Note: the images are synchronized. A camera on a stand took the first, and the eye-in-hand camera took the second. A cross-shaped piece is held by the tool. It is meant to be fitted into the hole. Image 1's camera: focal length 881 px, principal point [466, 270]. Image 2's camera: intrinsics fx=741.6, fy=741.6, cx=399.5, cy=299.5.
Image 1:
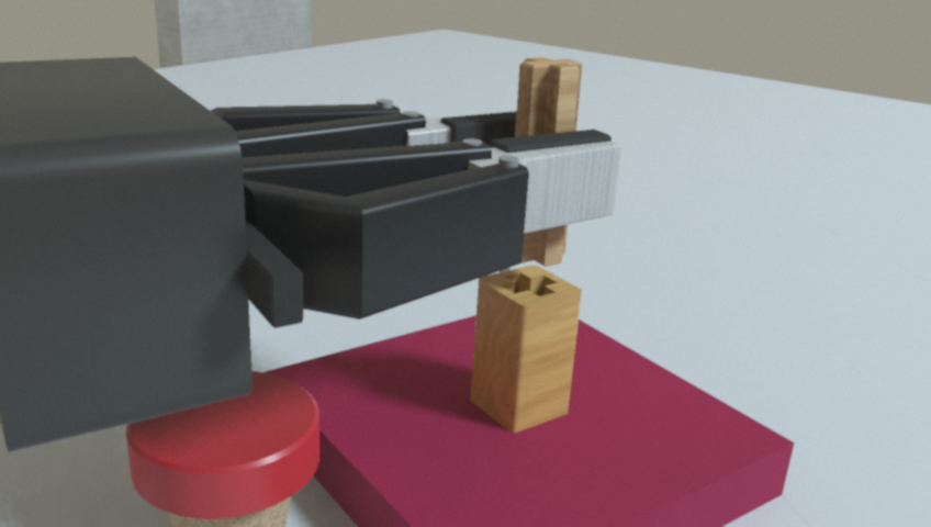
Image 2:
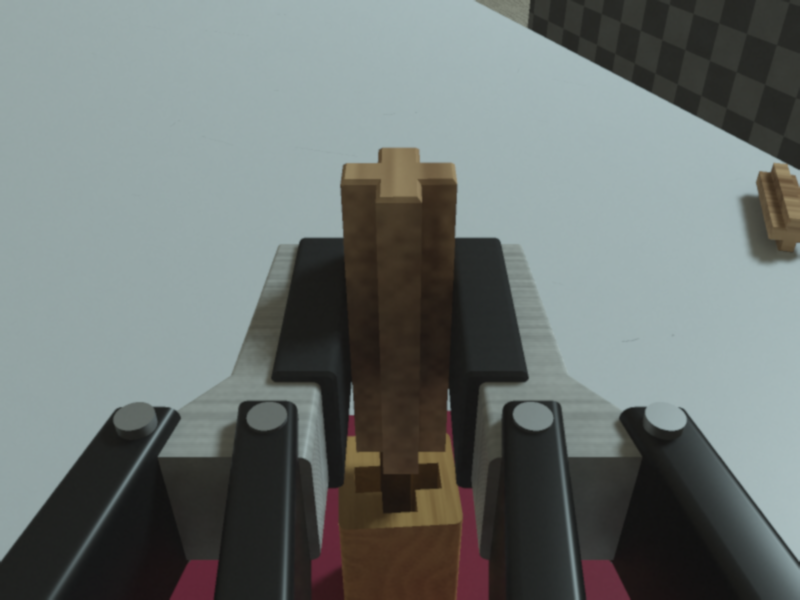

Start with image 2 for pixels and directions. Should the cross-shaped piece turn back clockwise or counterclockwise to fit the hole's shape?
counterclockwise
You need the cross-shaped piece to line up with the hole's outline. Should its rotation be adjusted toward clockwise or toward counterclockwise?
It should be adjusted toward counterclockwise.
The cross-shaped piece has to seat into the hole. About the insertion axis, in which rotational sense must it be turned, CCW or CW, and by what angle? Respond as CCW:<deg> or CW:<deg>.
CCW:4
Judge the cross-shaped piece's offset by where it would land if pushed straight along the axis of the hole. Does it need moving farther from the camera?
No.
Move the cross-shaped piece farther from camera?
No
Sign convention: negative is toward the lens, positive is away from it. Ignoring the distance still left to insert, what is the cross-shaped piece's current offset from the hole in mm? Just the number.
0.9
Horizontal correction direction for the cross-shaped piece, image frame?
left
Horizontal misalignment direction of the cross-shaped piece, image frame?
right
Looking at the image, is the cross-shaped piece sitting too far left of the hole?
No
